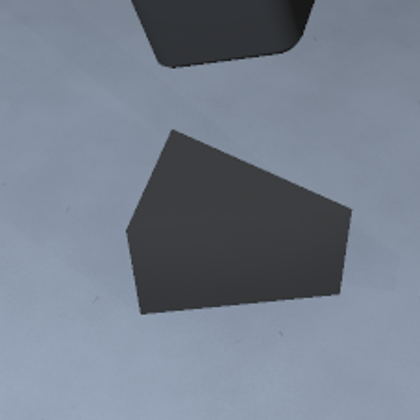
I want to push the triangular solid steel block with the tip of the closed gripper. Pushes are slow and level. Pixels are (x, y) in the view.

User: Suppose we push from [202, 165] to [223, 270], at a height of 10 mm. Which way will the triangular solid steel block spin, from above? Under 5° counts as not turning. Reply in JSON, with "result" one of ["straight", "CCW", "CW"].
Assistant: {"result": "CCW"}
